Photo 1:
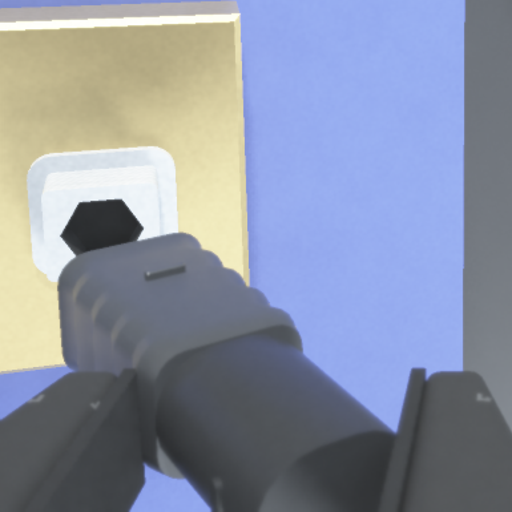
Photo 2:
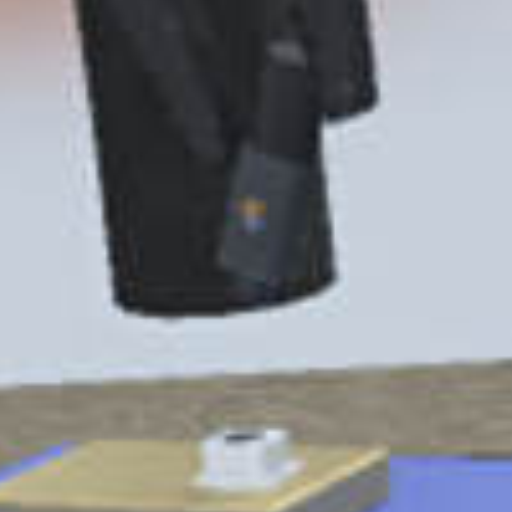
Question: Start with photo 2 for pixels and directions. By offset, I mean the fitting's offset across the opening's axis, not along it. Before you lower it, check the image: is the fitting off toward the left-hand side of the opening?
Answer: No
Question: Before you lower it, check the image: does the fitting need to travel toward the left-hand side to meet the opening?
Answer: Yes
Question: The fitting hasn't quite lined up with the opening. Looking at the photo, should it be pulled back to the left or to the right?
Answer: It should be pulled back to the left.
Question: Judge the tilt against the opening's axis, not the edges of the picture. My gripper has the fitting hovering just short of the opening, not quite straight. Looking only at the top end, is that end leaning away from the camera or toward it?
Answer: Toward the camera.
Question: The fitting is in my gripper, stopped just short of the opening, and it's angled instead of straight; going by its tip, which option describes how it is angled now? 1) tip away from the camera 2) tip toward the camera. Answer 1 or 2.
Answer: 1
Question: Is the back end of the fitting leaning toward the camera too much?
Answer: Yes
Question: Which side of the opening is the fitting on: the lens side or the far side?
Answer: the far side
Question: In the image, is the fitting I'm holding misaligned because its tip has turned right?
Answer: No
